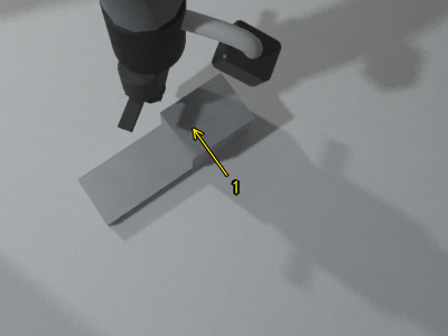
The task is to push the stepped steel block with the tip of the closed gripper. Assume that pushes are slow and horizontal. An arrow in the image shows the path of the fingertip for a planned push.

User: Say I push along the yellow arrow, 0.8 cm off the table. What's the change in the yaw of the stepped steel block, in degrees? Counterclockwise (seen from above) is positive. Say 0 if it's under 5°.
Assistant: 30

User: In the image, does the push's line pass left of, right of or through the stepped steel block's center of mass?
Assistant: Right of it

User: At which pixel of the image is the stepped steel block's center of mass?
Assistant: (186, 137)

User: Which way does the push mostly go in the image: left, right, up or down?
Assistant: up

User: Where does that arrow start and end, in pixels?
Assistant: From (226, 175) to (193, 129)
